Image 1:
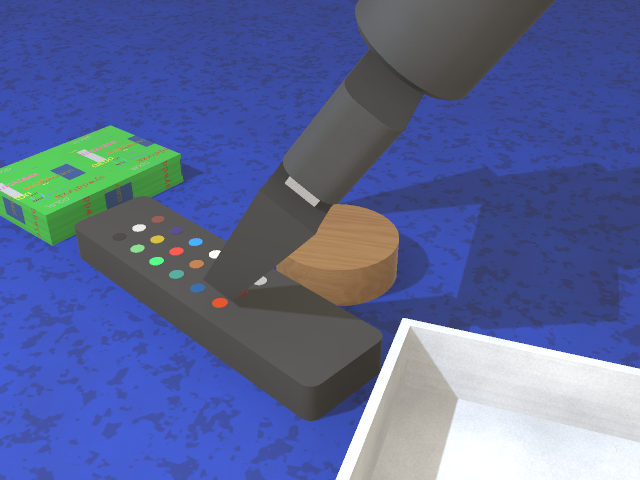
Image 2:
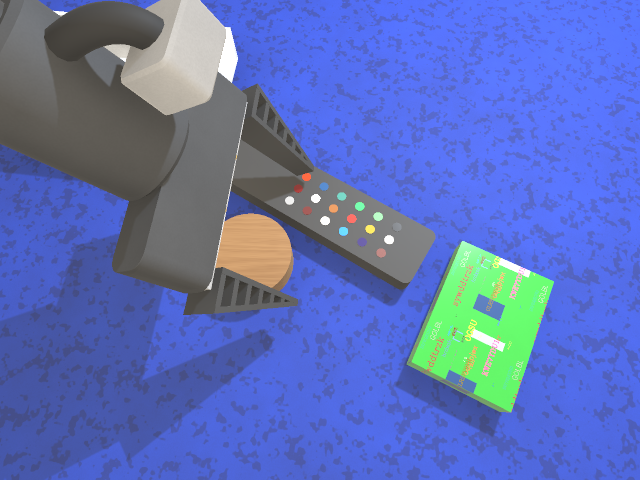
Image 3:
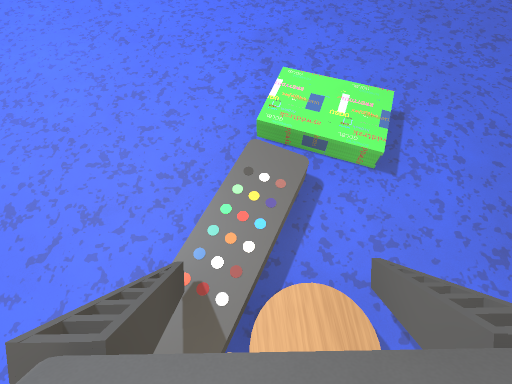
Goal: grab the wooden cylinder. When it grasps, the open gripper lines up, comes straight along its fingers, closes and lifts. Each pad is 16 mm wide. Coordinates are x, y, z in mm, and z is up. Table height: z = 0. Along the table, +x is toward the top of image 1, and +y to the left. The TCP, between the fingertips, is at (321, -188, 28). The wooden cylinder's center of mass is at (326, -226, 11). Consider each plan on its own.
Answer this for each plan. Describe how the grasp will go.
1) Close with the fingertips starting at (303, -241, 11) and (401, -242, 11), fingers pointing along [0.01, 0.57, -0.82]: A finger hits the wooden cylinder on the way in.
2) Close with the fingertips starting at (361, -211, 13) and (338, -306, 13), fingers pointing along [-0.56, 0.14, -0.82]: A finger catches its edge, and pushes it aside.
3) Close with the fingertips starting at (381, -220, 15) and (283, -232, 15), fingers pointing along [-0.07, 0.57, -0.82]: It's held firmly, and lifts cleanly.
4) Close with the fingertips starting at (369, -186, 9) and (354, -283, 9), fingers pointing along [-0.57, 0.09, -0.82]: A finger catches its edge, and pushes it aside.
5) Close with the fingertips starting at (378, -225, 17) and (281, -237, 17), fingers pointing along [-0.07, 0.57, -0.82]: It's held firmly, and lifts cleanly.
